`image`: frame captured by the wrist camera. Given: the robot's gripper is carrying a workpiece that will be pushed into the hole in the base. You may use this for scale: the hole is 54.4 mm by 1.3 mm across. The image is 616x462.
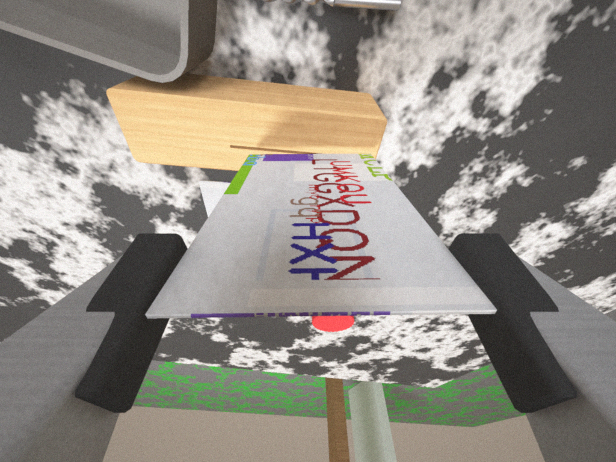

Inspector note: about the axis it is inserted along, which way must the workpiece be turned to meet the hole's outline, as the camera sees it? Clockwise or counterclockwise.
clockwise

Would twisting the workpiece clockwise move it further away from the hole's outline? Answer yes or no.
No

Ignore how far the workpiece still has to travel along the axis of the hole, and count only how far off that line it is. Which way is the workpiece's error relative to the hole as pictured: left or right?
Right

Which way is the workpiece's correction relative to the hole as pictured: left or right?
Left

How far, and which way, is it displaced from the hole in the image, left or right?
9.4 mm right

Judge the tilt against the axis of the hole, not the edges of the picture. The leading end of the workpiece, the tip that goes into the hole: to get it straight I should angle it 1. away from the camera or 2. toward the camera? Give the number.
2

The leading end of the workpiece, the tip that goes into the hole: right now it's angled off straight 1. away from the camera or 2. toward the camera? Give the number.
1

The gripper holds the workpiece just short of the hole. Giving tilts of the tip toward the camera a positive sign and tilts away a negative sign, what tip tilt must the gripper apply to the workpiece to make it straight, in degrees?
+11°

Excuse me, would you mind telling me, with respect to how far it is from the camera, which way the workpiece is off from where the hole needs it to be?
Too near the camera
